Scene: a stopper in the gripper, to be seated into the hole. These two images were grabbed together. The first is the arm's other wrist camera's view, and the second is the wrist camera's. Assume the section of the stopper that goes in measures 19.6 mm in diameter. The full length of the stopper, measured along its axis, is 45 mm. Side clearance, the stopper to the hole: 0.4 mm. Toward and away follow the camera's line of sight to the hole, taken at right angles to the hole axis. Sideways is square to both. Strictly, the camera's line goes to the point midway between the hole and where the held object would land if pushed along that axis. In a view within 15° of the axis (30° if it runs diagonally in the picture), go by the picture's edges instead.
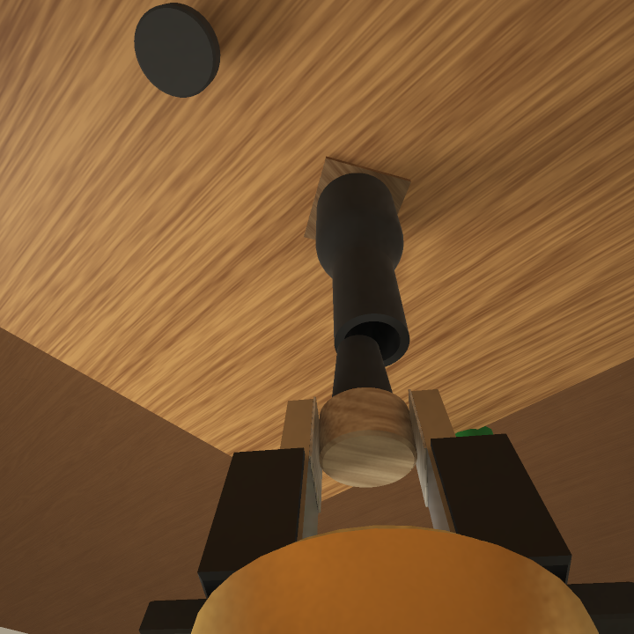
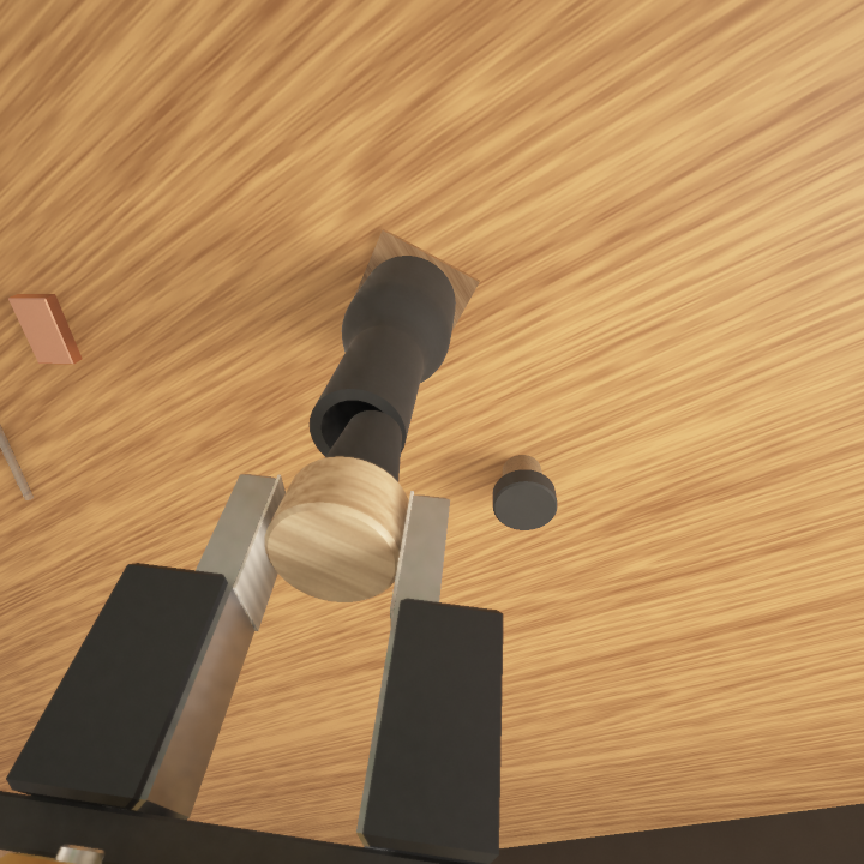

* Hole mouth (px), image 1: [371, 343]
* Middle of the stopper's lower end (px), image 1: [358, 350]
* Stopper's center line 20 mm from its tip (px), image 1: [361, 393]
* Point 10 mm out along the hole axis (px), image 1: [374, 362]
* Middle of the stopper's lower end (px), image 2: [374, 434]
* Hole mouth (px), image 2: [357, 432]
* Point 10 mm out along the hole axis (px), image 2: [349, 453]
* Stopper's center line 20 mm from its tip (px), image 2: [358, 479]
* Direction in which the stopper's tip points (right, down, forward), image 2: [0.10, -0.53, 0.84]
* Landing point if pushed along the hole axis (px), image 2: [375, 430]
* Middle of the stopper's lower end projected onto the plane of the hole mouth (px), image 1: [357, 346]
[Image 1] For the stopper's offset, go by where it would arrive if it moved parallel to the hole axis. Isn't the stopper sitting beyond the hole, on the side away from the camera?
Yes
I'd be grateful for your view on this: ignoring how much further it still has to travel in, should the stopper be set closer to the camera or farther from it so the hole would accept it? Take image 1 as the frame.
closer
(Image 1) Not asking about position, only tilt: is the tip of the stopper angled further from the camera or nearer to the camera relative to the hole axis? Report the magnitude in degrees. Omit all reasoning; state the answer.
0°
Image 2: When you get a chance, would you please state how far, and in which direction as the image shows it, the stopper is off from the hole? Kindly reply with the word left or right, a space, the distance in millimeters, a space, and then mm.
right 5 mm
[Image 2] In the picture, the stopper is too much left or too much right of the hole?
Too much right
